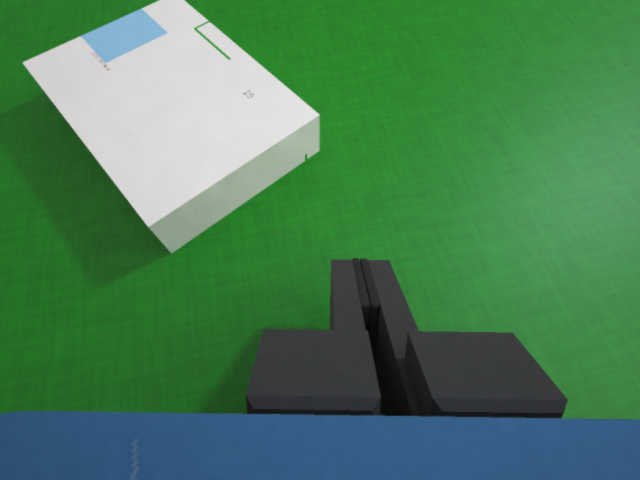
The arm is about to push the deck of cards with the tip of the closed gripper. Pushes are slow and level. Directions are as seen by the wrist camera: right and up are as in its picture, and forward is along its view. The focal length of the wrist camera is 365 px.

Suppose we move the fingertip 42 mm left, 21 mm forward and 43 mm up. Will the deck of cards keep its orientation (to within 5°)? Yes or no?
Yes

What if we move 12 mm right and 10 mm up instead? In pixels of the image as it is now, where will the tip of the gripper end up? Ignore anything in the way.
(401, 260)
